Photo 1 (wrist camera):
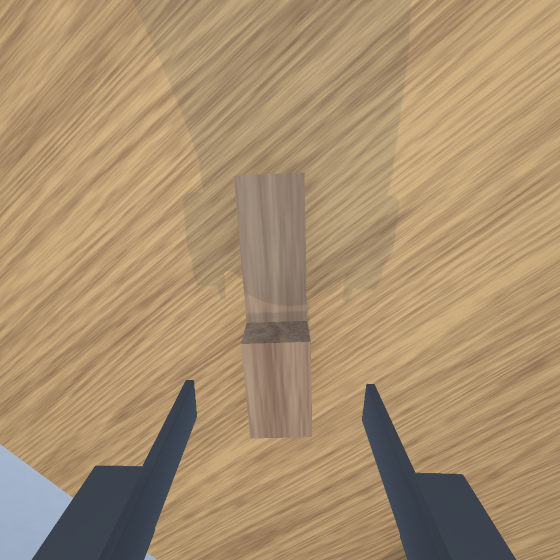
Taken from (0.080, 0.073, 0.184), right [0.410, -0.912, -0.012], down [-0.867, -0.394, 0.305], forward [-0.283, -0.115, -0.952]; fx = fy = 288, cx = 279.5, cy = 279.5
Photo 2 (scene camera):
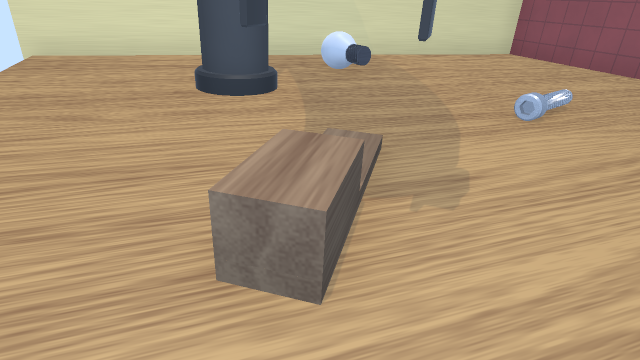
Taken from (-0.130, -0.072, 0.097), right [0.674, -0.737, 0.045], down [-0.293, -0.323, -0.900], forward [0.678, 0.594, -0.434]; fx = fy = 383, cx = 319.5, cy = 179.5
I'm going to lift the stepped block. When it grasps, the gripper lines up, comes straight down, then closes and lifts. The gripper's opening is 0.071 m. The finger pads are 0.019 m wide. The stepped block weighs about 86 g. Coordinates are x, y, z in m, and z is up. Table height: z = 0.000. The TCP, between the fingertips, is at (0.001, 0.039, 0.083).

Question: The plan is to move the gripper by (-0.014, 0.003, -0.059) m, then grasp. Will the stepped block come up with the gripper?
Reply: Yes
